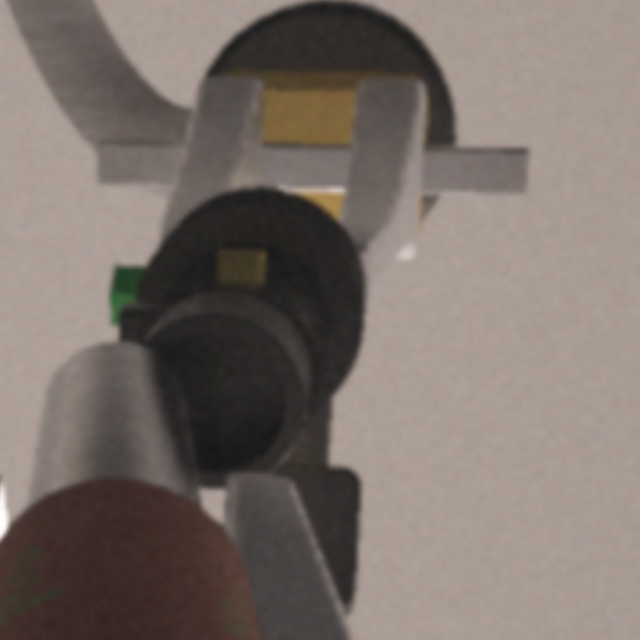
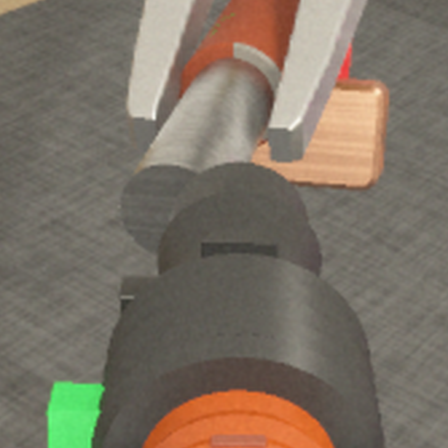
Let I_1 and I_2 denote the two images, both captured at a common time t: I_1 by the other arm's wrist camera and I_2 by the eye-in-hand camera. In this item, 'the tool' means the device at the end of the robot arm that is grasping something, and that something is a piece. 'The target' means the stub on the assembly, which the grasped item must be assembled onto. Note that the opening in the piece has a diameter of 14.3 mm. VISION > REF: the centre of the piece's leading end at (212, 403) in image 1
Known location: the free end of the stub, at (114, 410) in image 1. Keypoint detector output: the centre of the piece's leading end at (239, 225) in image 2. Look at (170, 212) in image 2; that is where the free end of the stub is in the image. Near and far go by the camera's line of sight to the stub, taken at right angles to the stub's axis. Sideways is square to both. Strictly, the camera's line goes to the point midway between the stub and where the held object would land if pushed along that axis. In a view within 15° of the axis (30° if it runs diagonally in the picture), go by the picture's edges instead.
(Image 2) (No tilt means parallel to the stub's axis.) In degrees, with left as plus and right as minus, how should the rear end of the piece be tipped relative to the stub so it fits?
+9°

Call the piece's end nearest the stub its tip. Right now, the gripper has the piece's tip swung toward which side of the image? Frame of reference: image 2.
Left

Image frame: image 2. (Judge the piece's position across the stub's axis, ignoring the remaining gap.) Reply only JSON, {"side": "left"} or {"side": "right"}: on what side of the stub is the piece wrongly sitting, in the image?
{"side": "right"}

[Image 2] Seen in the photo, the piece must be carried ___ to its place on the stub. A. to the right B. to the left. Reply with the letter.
B

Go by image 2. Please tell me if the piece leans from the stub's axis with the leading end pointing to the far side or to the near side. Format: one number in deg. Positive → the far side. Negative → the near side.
5

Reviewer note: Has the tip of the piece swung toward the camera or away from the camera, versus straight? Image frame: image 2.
The tip has swung 5° away from the camera.
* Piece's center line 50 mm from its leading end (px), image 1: (256, 297)
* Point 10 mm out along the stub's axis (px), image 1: (114, 382)
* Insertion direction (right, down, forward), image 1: [0.00, 0.27, -0.96]
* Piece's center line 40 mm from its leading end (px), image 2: (238, 387)
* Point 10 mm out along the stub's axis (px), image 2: (152, 245)
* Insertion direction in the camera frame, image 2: [0.16, -0.53, 0.83]
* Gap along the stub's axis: 1.7 mm
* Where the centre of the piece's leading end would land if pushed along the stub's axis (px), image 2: (241, 219)
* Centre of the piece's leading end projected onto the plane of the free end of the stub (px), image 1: (213, 408)

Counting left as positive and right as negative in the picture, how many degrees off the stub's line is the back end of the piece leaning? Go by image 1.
-10°
